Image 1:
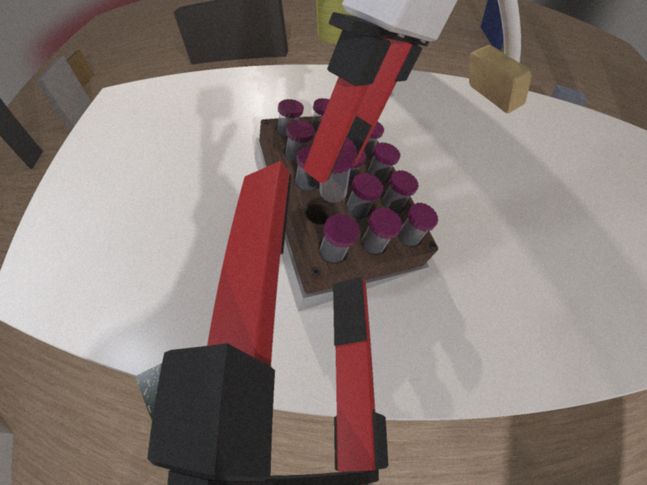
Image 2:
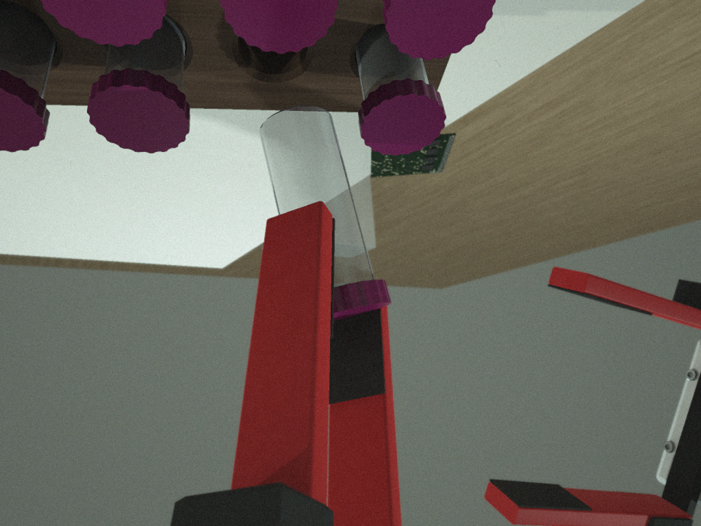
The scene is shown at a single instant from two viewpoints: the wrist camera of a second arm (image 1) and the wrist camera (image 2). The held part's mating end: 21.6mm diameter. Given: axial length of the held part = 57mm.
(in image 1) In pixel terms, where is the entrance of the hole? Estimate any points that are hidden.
(319, 212)
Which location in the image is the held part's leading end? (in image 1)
(333, 190)
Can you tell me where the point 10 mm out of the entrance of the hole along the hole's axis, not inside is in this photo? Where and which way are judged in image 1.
(321, 205)
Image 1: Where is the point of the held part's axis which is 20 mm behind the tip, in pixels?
(334, 178)
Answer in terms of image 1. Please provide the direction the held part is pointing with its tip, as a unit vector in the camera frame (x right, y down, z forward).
[-0.01, 0.30, 0.95]
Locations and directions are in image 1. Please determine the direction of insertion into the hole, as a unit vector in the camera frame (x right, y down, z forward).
[-0.21, 0.52, 0.83]
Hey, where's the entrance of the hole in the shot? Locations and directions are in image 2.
(273, 50)
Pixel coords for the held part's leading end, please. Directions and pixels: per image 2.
(295, 123)
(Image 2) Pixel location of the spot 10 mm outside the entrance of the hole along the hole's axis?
(274, 72)
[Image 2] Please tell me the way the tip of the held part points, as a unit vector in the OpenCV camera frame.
[-0.24, -0.95, 0.18]
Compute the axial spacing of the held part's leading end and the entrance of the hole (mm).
35
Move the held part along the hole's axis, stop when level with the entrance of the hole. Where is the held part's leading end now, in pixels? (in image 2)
(288, 41)
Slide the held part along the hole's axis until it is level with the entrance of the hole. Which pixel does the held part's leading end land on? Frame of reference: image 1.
(324, 216)
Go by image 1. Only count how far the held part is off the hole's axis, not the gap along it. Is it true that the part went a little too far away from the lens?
No
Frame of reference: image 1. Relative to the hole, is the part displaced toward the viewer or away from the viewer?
Toward the viewer
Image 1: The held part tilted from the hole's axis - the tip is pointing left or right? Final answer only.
right
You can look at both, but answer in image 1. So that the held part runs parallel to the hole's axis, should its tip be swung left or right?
left
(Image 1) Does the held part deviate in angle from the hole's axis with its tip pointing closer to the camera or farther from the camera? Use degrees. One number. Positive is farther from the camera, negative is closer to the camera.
17.2
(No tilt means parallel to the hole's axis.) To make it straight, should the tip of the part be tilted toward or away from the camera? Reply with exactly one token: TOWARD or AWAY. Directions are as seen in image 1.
TOWARD
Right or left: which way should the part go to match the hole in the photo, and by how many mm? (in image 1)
Left, 6 mm
